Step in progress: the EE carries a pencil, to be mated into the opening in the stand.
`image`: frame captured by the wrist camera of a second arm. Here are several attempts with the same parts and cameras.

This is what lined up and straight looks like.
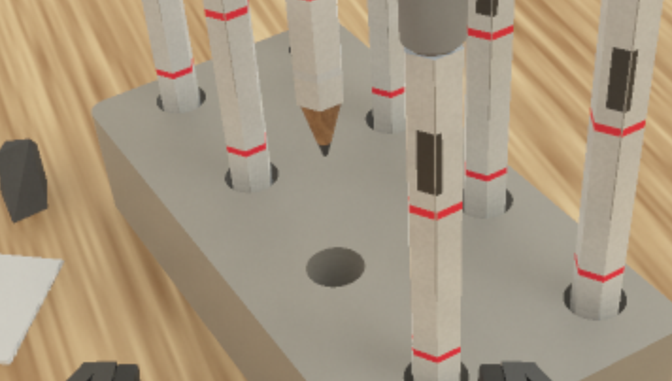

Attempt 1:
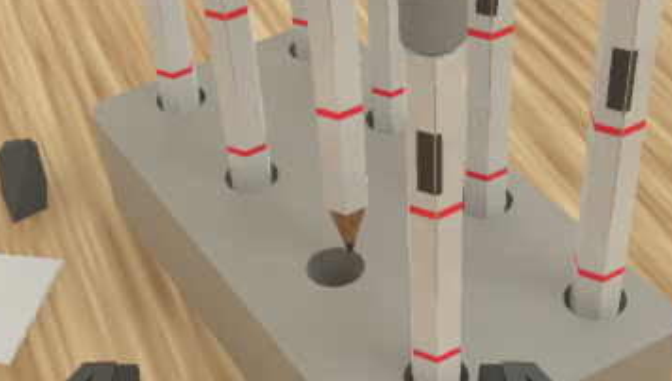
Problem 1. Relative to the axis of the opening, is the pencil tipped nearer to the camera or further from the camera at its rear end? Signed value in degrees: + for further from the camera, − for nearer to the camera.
2

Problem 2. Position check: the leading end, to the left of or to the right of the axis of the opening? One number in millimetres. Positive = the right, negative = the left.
3.3

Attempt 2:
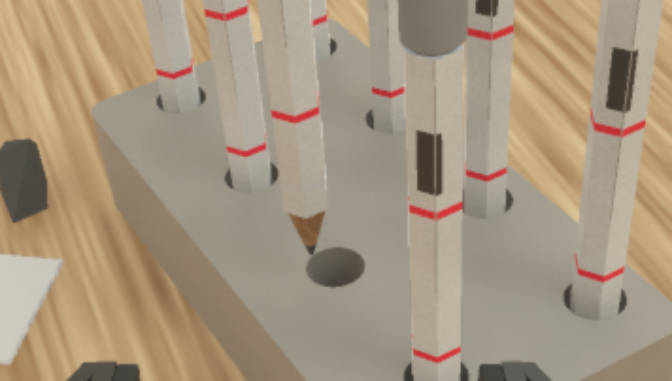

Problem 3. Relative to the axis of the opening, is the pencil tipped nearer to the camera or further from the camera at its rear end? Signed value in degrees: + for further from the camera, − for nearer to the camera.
0

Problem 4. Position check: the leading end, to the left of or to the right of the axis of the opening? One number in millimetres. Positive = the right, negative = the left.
-4.5

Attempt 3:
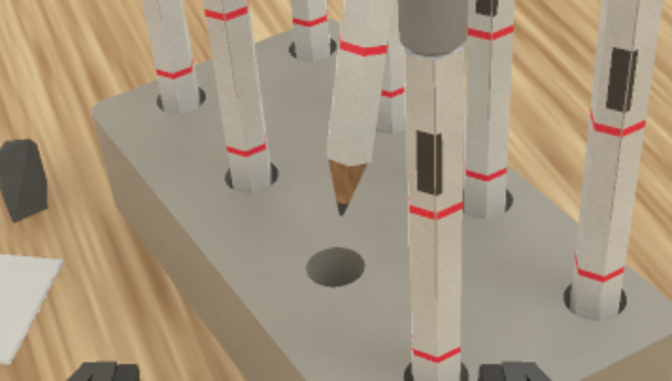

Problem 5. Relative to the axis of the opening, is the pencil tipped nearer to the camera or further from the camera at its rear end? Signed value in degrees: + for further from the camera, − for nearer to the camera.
10

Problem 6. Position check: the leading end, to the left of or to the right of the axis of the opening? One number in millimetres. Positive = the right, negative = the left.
2.1
